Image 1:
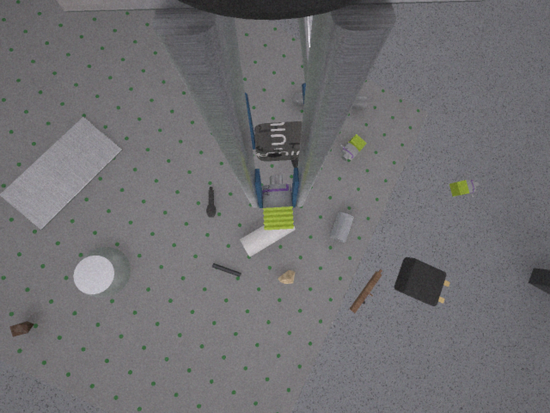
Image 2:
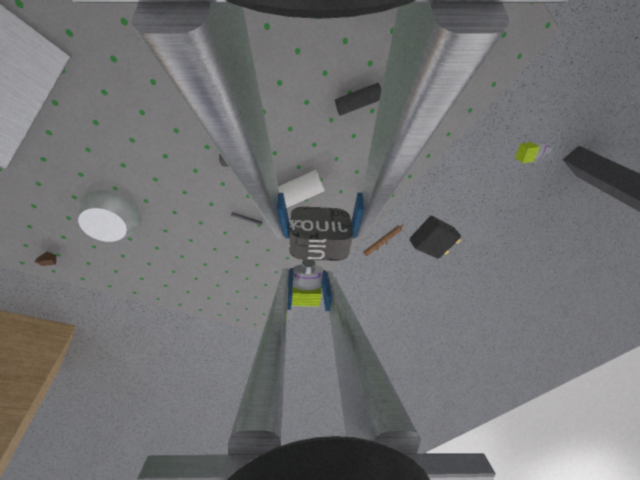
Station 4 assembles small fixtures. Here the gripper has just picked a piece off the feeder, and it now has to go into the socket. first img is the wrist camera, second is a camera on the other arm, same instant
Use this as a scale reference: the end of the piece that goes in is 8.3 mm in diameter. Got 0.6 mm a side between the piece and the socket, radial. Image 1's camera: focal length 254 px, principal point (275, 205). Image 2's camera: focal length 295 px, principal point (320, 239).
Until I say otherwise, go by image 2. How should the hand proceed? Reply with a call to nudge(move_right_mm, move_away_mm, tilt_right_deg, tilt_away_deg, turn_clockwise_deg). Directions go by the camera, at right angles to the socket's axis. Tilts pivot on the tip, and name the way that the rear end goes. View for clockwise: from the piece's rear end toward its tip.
nudge(0.0, -0.1, 0, -1, 0)
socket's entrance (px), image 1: (274, 155)
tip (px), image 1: (275, 176)
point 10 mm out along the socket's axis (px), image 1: (275, 170)
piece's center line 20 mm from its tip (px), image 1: (277, 207)
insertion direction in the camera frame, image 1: [-0.06, -0.99, 0.08]
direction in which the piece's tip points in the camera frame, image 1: [-0.06, -1.00, 0.07]
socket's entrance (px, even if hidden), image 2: (310, 245)
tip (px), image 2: (308, 262)
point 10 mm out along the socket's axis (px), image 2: (309, 257)
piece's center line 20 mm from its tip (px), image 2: (306, 284)
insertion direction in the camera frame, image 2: [0.08, -0.77, -0.63]
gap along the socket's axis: 13.8 mm
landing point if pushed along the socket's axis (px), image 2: (310, 245)
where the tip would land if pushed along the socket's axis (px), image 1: (274, 155)
